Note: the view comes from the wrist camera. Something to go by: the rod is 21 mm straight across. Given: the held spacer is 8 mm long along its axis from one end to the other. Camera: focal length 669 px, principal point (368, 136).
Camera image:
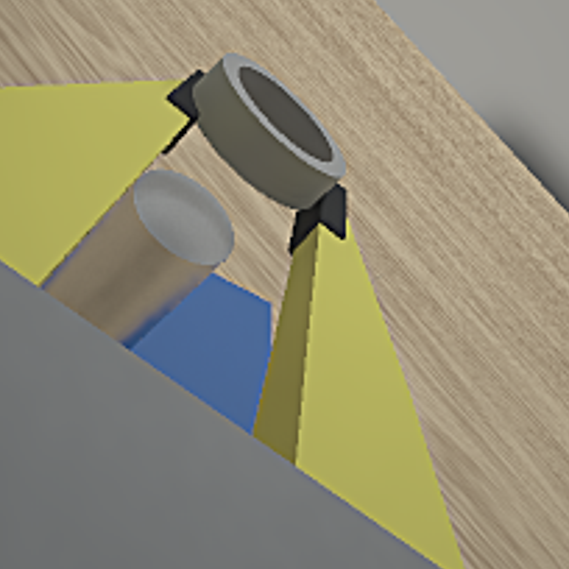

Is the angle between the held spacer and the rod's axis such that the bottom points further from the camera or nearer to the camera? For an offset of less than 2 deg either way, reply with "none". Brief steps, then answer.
Bottom at (252, 147)
10 mm back along its center line: (294, 107)
If it were straight, that would be at (291, 108)
The difference has a component of 3.6 px further from the camera
At about 2.37 px/mm, that's 3.6 / 2.37 = 1.5 mm
Its top leans asin(1.5 / 10) = 9° that way, so its bottom points nearer to the camera
Answer: nearer
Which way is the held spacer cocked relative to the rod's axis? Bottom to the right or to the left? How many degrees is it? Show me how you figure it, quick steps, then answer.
Bottom at (252, 147)
10 mm back along its center line: (294, 107)
If it were straight, that would be at (291, 108)
The difference has a component of 1.3 px to the right
At about 6.13 px/mm, that's 1.3 / 6.13 = 0.2 mm
Its top leans asin(0.2 / 10) = 1° that way, so its bottom points to the left
Answer: left, 1 deg
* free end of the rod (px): (186, 215)
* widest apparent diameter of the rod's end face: 119 px
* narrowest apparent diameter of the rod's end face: 71 px
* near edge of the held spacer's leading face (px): (231, 169)
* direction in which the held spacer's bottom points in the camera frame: [-0.72, 0.67, 0.19]
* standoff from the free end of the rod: 18.7 mm
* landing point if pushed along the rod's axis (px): (186, 214)
